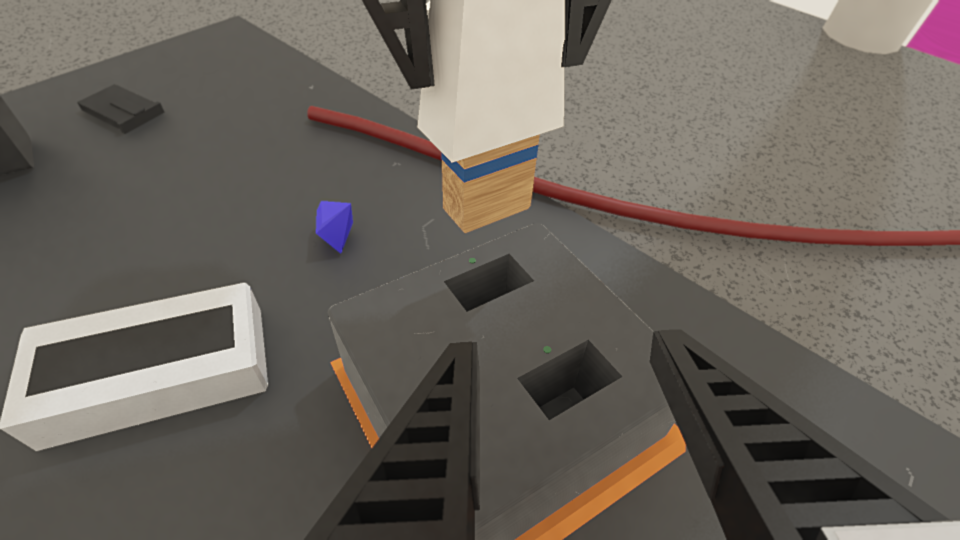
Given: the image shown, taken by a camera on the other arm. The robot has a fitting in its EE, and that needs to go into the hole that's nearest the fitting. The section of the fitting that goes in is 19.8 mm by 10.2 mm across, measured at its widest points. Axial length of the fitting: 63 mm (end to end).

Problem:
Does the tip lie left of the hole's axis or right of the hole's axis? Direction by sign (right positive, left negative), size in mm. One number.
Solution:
-1.7

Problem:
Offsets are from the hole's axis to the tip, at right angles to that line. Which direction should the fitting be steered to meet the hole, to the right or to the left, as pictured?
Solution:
It should be steered to the right.

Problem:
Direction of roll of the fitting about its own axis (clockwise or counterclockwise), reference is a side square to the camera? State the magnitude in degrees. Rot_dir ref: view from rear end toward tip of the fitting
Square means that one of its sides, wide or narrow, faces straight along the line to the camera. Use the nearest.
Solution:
34° counterclockwise

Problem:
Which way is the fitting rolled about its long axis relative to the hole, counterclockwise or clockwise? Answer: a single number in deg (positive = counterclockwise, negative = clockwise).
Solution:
0

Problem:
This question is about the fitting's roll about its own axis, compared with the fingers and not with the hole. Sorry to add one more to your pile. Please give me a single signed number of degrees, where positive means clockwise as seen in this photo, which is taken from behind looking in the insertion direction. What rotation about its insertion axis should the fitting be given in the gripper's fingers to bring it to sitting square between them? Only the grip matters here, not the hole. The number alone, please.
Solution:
16

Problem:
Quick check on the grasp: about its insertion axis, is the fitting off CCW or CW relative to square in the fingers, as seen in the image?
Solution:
CCW

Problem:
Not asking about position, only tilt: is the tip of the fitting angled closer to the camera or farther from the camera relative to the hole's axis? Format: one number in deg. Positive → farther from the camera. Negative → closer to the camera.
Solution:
0

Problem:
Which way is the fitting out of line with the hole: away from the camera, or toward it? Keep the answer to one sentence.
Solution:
It is out of line away from the camera.
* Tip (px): (486, 209)
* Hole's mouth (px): (489, 281)
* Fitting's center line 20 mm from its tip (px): (490, 141)
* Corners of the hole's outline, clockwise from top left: (443, 281), (509, 253), (534, 280), (466, 312)
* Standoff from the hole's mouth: 23.8 mm
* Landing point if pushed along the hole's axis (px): (483, 273)
